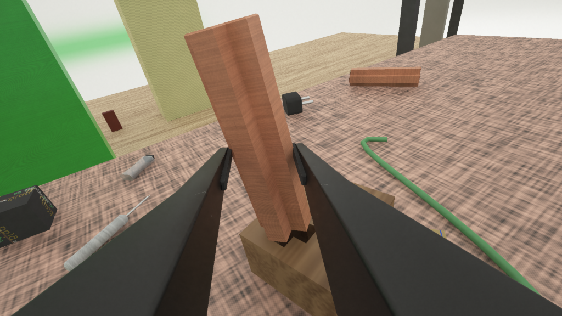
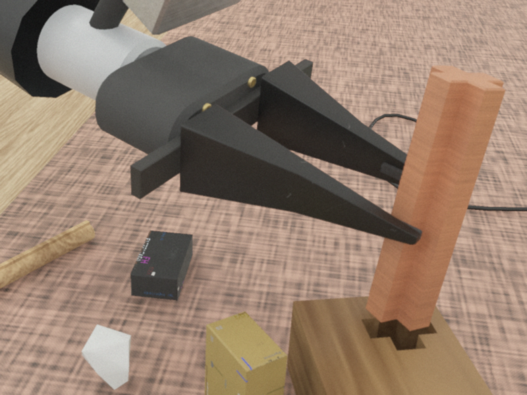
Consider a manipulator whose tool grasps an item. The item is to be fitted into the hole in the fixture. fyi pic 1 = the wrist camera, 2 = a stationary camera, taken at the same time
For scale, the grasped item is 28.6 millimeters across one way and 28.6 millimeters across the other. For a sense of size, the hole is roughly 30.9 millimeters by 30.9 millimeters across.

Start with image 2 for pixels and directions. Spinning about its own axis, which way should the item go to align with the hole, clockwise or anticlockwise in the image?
It should go clockwise.
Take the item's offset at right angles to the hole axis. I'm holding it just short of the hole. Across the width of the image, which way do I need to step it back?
To the right.
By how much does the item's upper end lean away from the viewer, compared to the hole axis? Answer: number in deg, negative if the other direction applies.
5
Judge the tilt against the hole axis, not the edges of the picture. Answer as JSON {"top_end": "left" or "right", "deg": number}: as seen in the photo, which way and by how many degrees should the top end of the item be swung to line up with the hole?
{"top_end": "left", "deg": 5}
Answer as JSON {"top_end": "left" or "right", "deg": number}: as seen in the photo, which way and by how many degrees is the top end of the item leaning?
{"top_end": "right", "deg": 5}
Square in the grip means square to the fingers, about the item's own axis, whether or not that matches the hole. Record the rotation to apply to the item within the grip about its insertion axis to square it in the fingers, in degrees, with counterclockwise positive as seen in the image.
+25°
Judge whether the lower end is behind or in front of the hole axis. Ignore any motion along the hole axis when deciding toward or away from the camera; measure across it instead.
behind
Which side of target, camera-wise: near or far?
Far.
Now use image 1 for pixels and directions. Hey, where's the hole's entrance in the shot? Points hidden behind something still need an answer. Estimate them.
(291, 224)
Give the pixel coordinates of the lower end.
(286, 222)
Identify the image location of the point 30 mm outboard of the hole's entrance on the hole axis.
(285, 186)
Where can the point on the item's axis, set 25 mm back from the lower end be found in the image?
(275, 190)
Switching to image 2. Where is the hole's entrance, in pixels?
(399, 326)
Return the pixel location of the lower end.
(397, 310)
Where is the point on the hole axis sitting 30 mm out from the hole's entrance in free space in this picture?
(409, 270)
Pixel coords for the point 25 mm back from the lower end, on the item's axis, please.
(412, 262)
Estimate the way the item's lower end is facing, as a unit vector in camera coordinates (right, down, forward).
[-0.17, 0.89, 0.42]
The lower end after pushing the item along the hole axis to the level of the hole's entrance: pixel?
(396, 320)
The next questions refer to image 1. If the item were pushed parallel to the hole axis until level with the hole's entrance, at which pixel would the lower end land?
(287, 228)
